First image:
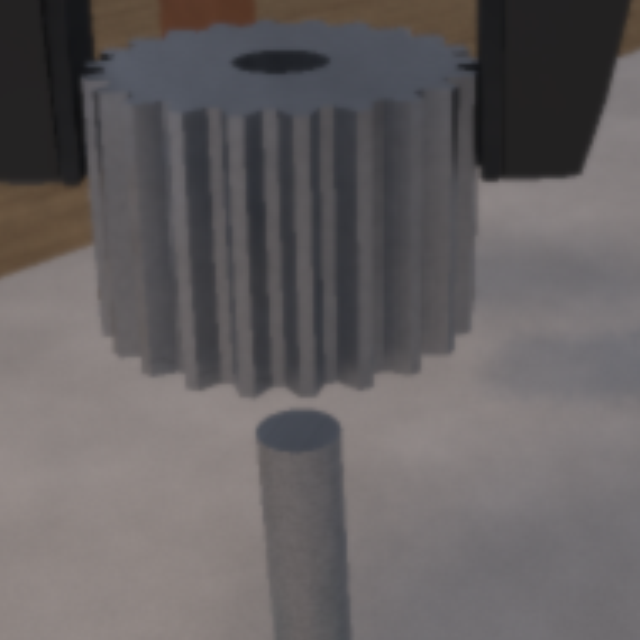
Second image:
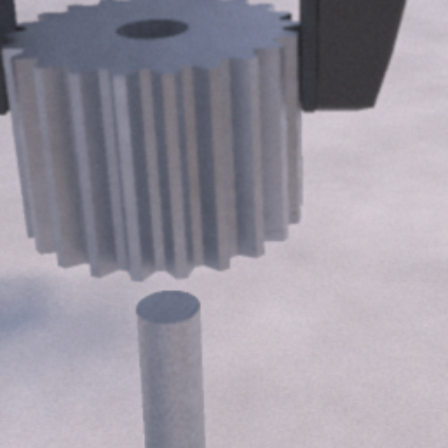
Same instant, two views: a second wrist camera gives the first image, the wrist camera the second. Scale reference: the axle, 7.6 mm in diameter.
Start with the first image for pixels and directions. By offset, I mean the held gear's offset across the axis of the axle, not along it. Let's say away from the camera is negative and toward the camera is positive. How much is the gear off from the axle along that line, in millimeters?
+0.8 mm

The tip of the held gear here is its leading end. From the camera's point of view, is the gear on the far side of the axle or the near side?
The near side

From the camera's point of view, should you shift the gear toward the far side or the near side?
The far side
